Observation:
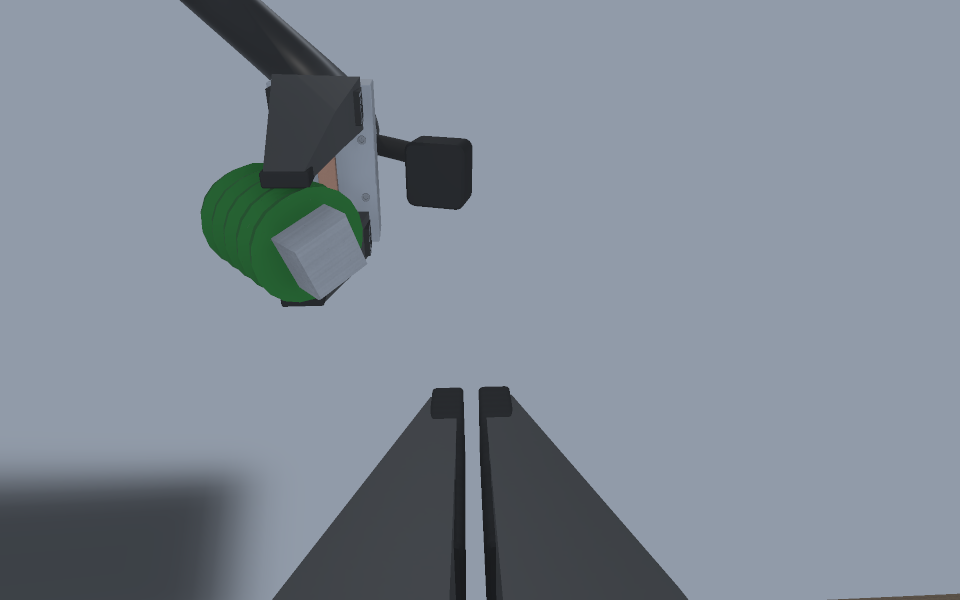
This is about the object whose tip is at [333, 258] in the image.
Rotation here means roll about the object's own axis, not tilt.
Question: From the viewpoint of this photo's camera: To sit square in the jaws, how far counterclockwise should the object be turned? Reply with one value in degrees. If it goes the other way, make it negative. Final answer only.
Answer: -19

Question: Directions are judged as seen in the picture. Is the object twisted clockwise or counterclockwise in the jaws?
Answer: Counterclockwise

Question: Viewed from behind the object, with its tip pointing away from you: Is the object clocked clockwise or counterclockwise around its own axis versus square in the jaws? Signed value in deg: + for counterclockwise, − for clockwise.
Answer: -19
